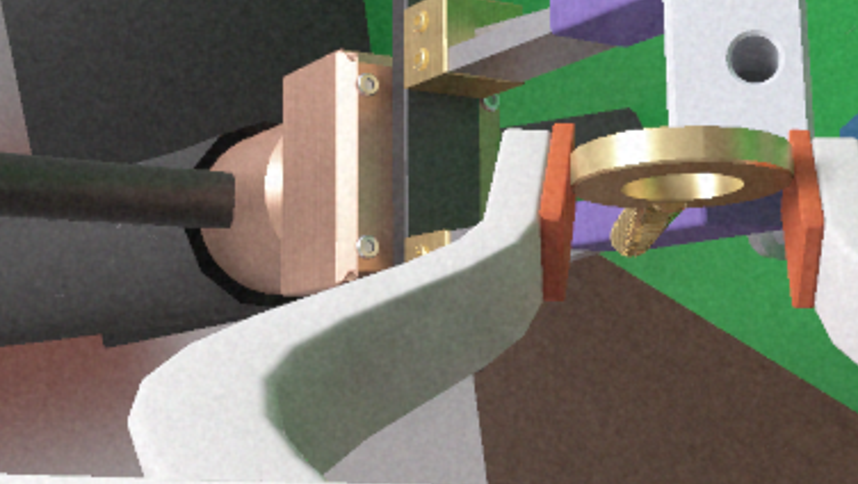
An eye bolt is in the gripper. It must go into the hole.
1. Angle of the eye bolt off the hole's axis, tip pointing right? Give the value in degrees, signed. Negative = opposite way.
-11.5

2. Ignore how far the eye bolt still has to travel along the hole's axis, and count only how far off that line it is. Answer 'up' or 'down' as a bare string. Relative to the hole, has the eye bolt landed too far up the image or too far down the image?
down

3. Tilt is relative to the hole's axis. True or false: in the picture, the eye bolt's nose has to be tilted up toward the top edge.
True

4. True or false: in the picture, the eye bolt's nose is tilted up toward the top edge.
False

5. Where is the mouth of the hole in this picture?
(755, 58)

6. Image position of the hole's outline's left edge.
(730, 58)

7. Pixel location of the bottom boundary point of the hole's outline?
(755, 82)

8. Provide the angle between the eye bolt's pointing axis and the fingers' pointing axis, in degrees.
48.9 degrees

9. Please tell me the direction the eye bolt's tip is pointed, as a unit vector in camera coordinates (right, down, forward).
[-0.16, 0.24, 0.96]

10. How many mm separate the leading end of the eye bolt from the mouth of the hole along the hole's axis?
Unclear from nearly end-on: about 0 to 8 mm. A look from the side would help.

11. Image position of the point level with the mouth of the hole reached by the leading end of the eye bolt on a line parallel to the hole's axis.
(631, 237)
